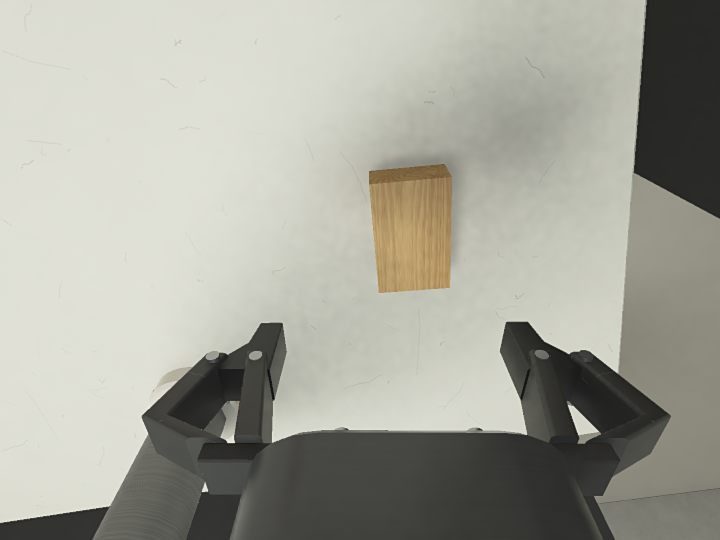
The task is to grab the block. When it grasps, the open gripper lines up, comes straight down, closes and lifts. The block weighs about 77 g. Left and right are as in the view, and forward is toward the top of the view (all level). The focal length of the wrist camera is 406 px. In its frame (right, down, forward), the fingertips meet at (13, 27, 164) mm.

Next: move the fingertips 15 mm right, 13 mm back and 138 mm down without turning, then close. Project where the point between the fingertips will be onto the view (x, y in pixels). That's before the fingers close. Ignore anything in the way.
(401, 225)

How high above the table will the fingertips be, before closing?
15 mm

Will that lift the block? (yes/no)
yes
